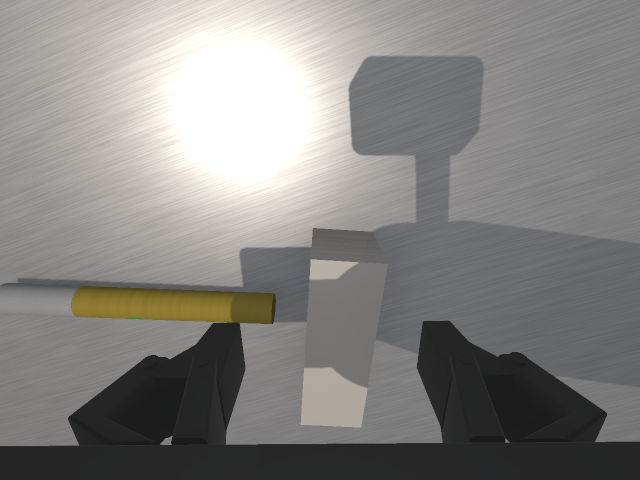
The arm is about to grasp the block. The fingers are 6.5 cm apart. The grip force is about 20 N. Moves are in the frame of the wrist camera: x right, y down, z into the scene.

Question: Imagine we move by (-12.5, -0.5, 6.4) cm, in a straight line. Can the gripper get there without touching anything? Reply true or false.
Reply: false
